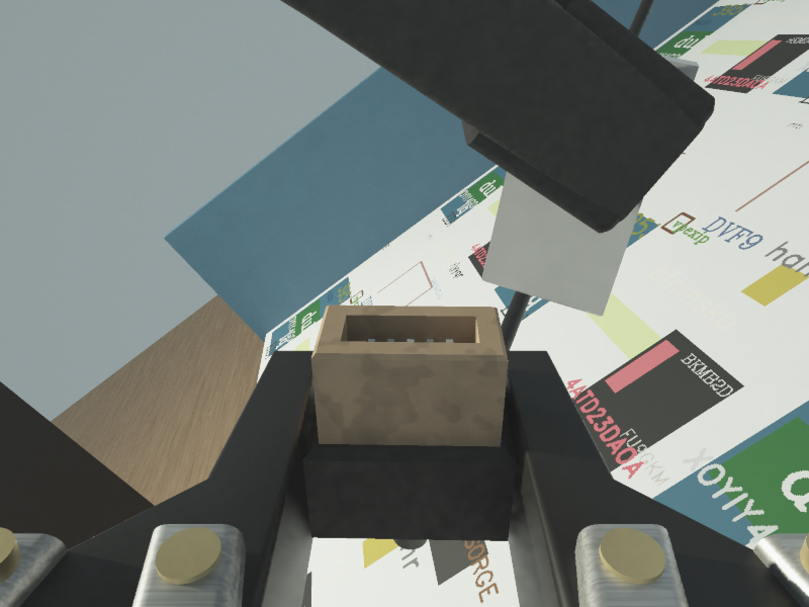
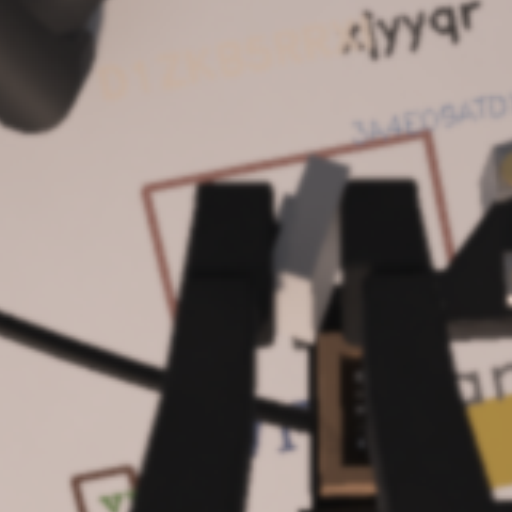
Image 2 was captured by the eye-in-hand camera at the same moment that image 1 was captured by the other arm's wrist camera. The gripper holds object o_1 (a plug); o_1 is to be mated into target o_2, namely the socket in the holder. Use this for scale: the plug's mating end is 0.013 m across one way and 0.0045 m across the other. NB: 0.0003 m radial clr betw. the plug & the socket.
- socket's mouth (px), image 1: (410, 328)
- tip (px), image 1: (543, 291)
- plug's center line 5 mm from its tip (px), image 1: (555, 249)
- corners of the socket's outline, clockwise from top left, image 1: (346, 315), (476, 316), (479, 342), (340, 341)
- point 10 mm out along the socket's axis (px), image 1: (410, 237)
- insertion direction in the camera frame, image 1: [0.00, 0.88, 0.48]
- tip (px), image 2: (313, 291)
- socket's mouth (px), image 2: (360, 408)
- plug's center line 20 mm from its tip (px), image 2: (310, 231)
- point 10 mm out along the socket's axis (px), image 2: (363, 398)
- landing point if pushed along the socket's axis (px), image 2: (313, 293)
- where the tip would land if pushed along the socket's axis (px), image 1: (542, 302)

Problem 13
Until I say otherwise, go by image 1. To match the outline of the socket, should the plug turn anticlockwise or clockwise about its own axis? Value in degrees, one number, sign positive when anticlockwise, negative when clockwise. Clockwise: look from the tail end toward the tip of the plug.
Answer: 20

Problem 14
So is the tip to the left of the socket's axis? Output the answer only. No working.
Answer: no

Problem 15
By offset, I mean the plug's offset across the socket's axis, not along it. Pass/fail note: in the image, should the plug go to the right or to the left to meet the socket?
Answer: To the left

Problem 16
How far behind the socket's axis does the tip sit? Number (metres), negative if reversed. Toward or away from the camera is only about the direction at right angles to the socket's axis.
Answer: 0.0071

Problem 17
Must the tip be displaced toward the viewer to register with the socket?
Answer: yes

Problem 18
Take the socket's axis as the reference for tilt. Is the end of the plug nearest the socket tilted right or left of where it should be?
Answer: left

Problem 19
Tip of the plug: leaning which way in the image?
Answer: Left

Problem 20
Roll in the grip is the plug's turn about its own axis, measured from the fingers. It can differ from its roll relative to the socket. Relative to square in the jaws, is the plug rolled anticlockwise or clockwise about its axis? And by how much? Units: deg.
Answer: clockwise, 20 degrees

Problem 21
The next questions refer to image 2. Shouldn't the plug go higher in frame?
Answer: No

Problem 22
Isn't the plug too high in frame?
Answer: Yes
